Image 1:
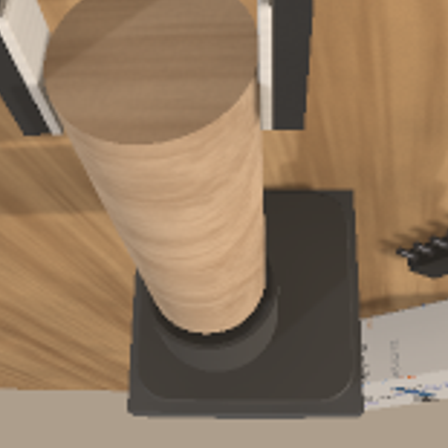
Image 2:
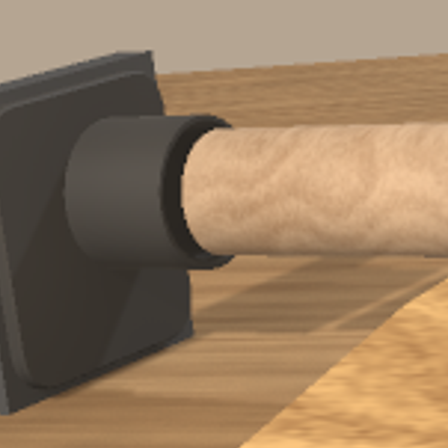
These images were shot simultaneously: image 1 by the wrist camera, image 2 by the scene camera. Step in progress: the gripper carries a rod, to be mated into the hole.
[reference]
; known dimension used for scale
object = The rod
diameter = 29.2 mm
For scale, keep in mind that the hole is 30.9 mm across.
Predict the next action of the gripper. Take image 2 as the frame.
It's lined up and straight, so guide it straight in.
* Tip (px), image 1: [207, 277]
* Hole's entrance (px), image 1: [208, 282]
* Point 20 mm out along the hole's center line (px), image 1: [201, 254]
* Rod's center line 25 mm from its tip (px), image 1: [197, 240]
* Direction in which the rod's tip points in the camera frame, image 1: [0.01, 0.39, 0.92]
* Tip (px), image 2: [221, 192]
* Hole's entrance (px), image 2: [208, 192]
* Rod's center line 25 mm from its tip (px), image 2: [309, 191]
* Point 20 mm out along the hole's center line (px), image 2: [278, 191]
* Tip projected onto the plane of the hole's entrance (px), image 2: [208, 192]
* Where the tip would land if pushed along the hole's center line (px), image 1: [208, 282]
